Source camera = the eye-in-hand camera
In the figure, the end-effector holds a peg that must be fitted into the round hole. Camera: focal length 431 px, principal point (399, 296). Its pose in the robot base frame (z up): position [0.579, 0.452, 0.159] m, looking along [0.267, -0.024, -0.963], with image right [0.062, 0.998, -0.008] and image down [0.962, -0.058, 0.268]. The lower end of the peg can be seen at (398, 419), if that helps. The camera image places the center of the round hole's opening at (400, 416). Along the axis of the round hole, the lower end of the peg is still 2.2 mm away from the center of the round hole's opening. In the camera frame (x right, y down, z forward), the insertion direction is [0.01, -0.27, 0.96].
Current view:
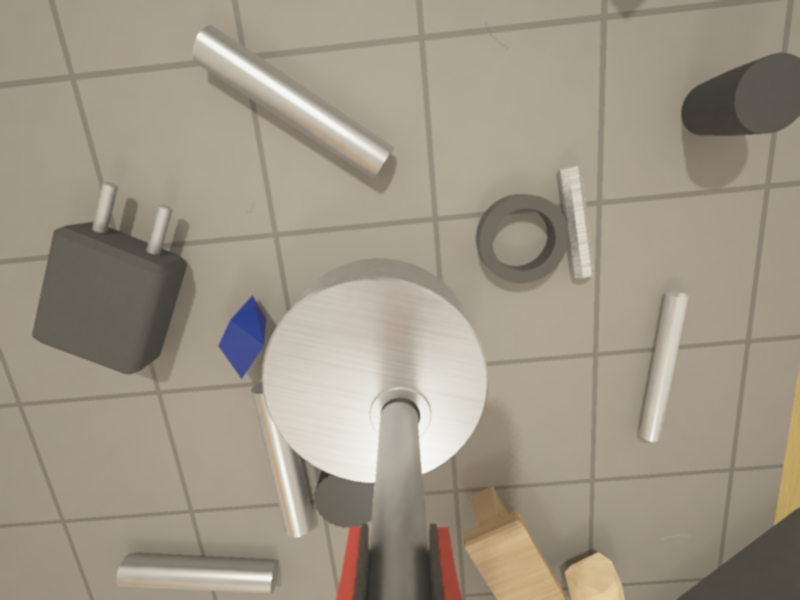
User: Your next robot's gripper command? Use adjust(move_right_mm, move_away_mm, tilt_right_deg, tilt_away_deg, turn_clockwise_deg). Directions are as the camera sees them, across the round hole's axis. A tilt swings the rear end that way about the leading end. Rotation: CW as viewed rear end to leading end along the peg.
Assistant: adjust(0.5, 0.0, 0, 0, 0)

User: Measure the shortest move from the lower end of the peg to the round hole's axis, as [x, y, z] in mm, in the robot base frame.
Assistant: [0.1, 0.5, 0.0]

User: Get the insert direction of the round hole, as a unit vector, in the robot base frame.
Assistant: [0.00, 0.00, -1.00]

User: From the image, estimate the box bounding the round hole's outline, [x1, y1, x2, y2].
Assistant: [379, 397, 421, 434]

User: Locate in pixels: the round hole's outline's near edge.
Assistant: (400, 397)

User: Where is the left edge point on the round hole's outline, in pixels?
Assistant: (379, 415)

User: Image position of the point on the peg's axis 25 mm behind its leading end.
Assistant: (398, 470)

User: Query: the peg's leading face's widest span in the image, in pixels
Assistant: 39

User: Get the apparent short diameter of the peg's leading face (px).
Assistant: 34

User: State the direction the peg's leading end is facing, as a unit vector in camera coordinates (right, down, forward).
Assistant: [0.00, -0.28, 0.96]

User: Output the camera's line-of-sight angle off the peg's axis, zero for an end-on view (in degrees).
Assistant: 32

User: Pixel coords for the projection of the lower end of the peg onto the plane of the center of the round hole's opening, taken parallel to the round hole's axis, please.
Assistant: (399, 416)

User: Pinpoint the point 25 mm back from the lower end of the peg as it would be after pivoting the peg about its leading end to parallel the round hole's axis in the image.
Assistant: (398, 470)

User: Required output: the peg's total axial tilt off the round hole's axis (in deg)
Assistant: 1
